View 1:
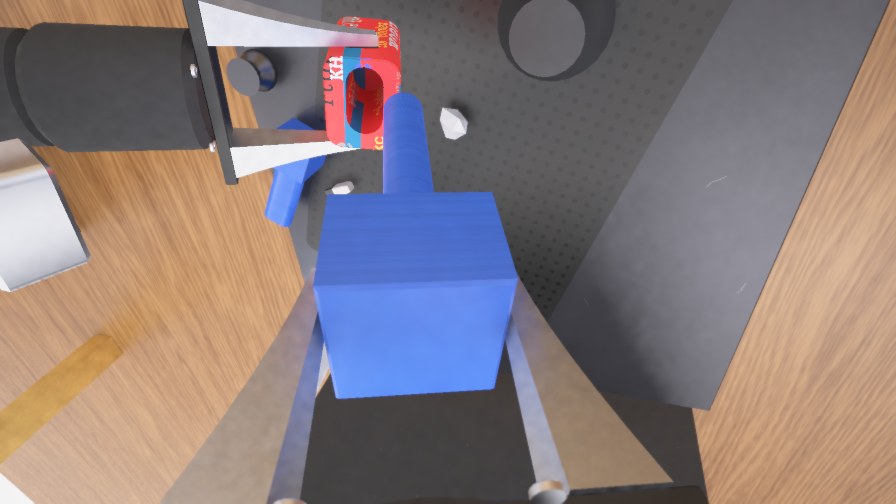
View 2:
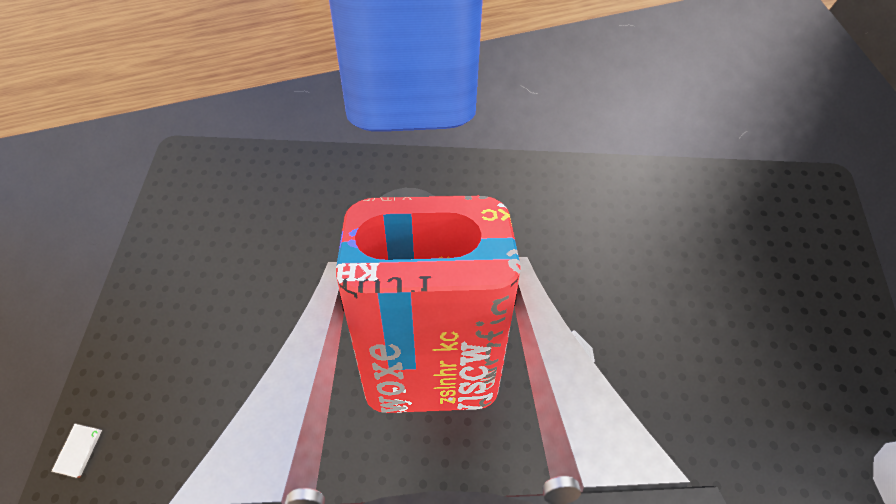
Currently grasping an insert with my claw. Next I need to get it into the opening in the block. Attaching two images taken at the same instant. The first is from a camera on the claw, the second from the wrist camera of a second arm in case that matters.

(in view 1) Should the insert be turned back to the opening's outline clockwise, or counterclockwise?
clockwise

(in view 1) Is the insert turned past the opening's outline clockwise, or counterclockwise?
counterclockwise

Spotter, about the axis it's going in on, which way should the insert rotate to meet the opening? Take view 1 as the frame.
Clockwise

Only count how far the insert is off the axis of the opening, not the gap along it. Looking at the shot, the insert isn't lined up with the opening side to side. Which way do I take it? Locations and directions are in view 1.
Left

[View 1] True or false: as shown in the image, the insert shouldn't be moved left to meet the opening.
False
